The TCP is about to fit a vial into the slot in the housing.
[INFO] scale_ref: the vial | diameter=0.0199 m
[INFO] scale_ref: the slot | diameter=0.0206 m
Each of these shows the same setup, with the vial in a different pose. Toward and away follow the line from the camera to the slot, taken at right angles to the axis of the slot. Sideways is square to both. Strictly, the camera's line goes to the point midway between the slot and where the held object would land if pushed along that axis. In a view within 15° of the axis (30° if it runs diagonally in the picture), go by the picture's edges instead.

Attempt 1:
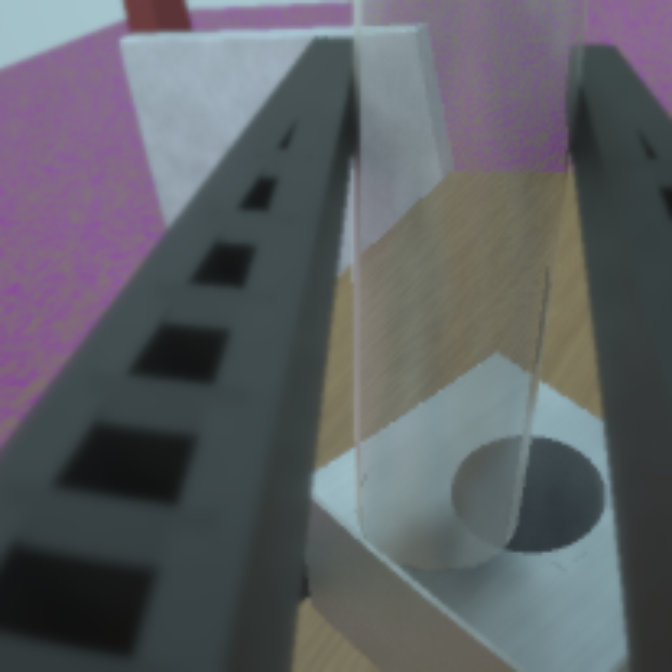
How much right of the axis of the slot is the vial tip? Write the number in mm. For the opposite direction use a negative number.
-11.4
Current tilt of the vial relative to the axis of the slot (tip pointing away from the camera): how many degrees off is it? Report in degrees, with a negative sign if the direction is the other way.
-1
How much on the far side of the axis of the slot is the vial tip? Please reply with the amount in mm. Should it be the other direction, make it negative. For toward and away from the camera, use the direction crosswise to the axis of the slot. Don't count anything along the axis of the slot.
-9.2
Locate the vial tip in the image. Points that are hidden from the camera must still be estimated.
(437, 512)

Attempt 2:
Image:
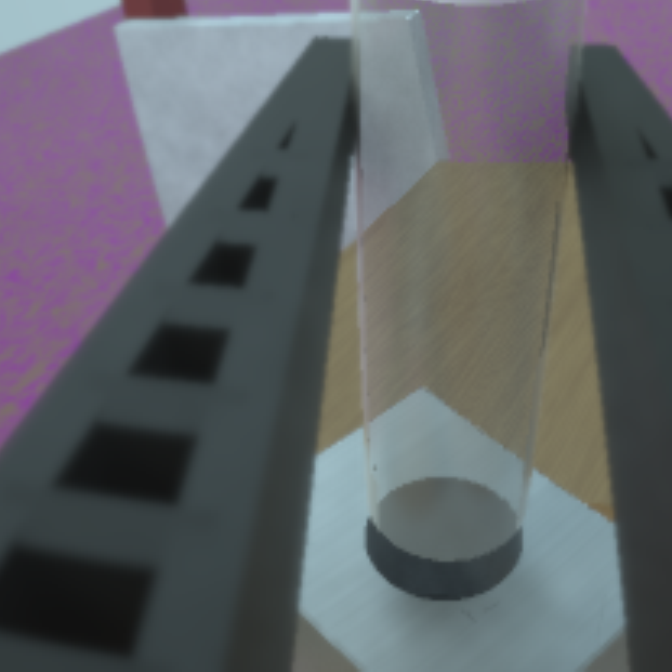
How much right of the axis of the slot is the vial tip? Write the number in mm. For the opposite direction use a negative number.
0.2
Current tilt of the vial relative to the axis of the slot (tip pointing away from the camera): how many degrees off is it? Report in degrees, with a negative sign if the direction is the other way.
0
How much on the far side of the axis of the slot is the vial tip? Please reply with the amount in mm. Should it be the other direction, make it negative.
0.0
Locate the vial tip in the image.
(447, 500)

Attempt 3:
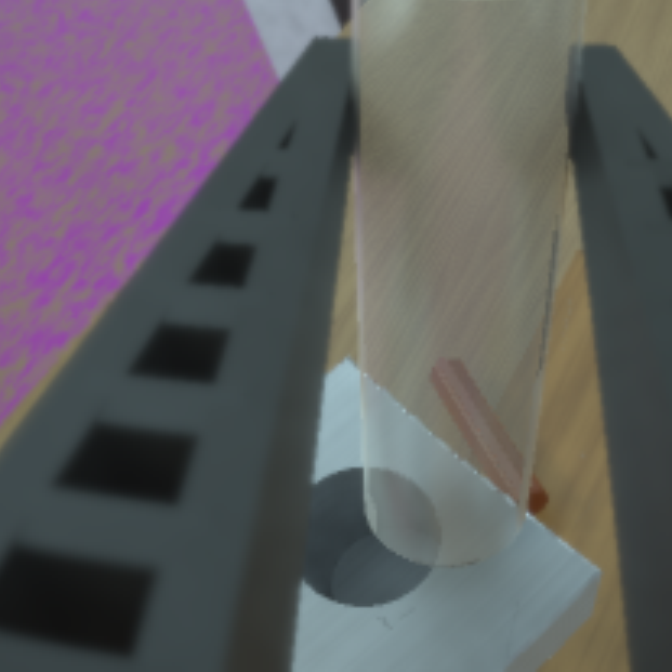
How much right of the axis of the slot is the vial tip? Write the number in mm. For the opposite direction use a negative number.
11.1
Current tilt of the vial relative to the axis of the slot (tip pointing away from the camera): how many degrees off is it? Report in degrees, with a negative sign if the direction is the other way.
-16
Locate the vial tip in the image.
(445, 507)

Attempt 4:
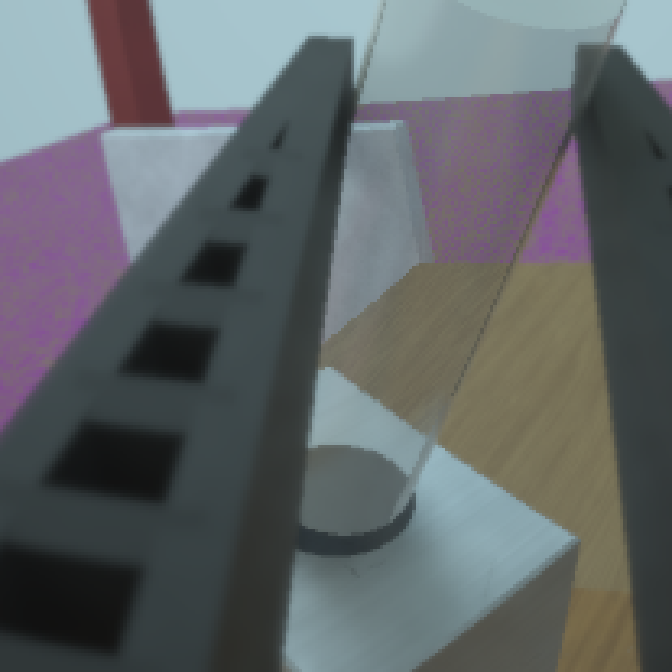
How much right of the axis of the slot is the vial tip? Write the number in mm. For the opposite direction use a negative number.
0.0
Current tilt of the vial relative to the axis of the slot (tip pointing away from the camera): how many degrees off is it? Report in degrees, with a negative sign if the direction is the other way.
11
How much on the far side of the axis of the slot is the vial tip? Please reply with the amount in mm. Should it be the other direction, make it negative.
-0.2
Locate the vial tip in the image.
(334, 472)

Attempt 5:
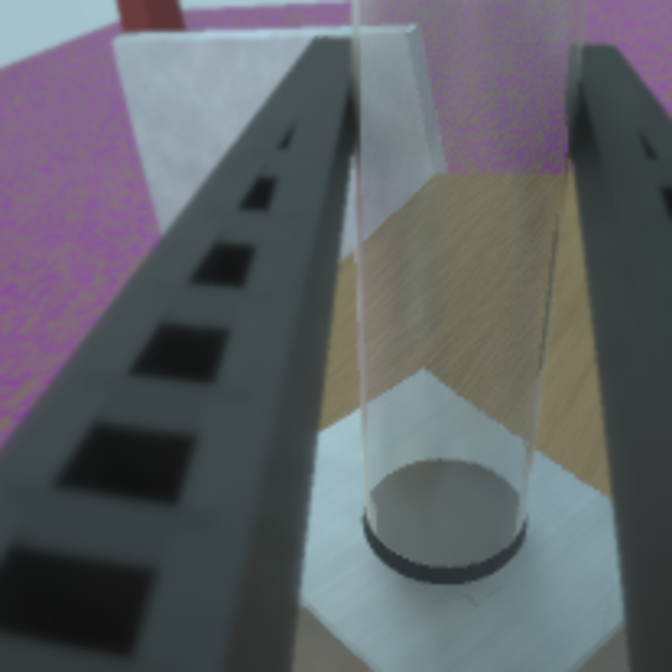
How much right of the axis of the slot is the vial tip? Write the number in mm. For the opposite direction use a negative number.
0.0
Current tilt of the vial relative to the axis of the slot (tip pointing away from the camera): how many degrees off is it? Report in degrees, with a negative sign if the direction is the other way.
0
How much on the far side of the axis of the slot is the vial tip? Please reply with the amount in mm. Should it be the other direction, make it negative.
0.0
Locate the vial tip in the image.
(445, 507)

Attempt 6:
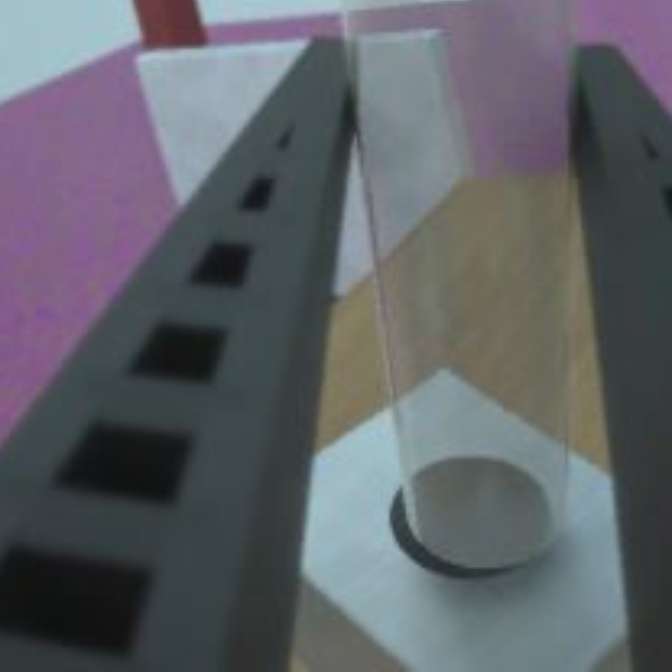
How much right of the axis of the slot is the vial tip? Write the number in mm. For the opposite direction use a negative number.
2.2
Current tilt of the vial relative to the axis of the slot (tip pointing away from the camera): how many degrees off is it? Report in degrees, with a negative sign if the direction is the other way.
0
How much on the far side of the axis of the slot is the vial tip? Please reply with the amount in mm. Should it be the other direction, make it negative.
-2.3
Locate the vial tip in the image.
(487, 508)
